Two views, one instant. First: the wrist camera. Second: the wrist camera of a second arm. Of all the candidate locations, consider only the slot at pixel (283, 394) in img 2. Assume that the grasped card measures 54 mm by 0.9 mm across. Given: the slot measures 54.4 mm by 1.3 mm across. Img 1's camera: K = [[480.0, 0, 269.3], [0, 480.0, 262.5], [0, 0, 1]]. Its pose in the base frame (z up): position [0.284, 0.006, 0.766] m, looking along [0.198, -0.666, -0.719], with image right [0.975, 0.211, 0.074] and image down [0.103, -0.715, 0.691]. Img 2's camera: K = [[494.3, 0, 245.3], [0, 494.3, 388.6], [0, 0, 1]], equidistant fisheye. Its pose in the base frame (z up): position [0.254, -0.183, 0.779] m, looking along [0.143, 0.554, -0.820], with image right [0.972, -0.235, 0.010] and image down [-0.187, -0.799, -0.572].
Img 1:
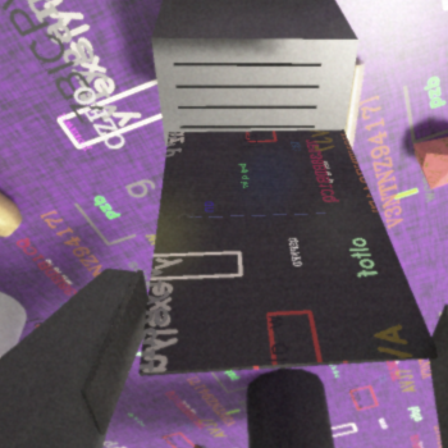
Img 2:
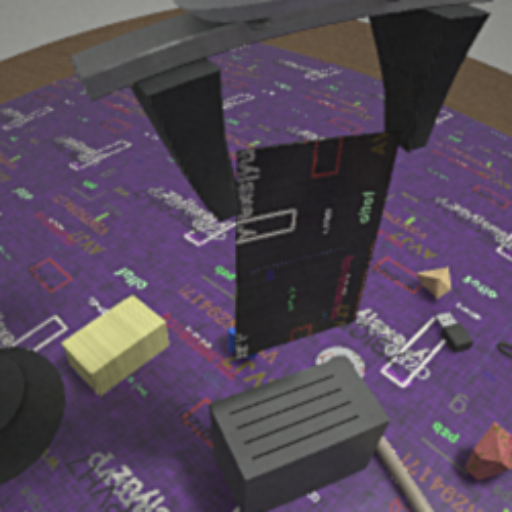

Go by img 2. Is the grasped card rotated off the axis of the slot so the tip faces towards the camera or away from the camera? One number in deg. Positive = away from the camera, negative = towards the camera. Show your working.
Tip at (297, 339)
50 mm back along its center line: (312, 237)
If it were straight, that would be at (311, 238)
The difference has a component of 1.6 px away from the camera
At about 1.84 px/mm, that's 1.6 / 1.84 = 0.9 mm
Its back end leans asin(0.9 / 50) = 1° that way, so its tip points towards the camera
So: -1

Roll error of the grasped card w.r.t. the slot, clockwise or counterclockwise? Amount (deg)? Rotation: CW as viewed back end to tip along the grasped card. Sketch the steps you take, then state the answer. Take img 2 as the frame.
Across its tip, its midline runs from (238, 358) to (351, 322)
Matched to the slot, that would run from (238, 358) to (351, 322)
So it's rolled about 0°
So: 0°

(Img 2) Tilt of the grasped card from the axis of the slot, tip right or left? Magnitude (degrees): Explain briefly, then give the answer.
Tip at (297, 339)
50 mm back along its center line: (312, 237)
If it were straight, that would be at (311, 238)
The difference has a component of 1.5 px right
At about 3.1 px/mm, that's 1.5 / 3.1 = 0.5 mm
Its back end leans asin(0.5 / 50) = 1° that way, so its tip points left
So: left, 1°

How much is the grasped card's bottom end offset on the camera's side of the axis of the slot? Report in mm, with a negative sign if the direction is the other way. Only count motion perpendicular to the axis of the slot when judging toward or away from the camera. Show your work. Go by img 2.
Img 2: tip at (297, 339), slot at (283, 394)
Img 1: tip at (257, 131), slot at (248, 64)
Let g be the gap along the axis, d the offset away from img 2's camera, and s the offset to the right in img 2
s ≈ 3.0 mm
In img 2 it looks 22.3 mm out along the axis: 0.57 g + 0.82 d - 0.01 s = 22.3
In img 1 it looks 19.3 mm out along the axis: 0.37 g - 0.72 d + 0.59 s = 19.3
Solving: g = 42.7 mm, d = -2.4 mm
So: +2.4

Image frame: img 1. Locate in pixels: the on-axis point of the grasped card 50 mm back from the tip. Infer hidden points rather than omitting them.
(273, 236)

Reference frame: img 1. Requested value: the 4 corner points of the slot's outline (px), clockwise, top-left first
(176, 62), (318, 63), (318, 66), (176, 65)

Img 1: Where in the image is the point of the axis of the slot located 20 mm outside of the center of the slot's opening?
(250, 87)

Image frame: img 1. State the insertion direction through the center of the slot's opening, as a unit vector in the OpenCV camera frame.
[-0.07, -0.69, 0.72]

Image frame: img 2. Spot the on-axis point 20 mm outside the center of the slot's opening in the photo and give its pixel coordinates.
(286, 368)

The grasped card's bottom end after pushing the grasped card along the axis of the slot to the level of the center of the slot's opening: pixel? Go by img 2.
(288, 399)

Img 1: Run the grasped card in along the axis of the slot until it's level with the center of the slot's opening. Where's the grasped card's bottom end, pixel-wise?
(251, 74)
